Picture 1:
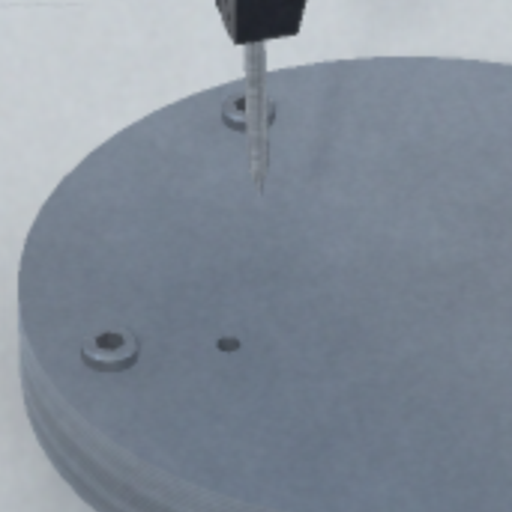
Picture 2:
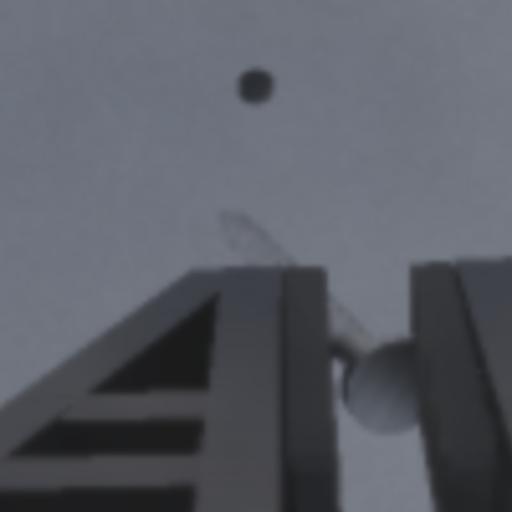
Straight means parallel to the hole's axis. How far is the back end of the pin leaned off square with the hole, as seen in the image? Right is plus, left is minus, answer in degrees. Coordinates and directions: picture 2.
16°

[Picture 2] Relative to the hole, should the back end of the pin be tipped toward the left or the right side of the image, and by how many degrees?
Toward the left side, 16 degrees

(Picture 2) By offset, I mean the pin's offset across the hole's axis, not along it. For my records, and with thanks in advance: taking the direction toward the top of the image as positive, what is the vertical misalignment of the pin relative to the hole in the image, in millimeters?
-2.9 mm

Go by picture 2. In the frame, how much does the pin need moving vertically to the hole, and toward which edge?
2.9 mm, toward the top edge

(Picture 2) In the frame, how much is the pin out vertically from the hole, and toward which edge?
2.9 mm, toward the bottom edge

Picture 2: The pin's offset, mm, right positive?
-3.2 mm

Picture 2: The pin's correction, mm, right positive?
3.2 mm

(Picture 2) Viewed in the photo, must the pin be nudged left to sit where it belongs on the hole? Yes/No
No

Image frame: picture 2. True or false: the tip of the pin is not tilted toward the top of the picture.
False

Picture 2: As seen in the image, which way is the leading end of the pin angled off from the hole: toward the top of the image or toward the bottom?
top
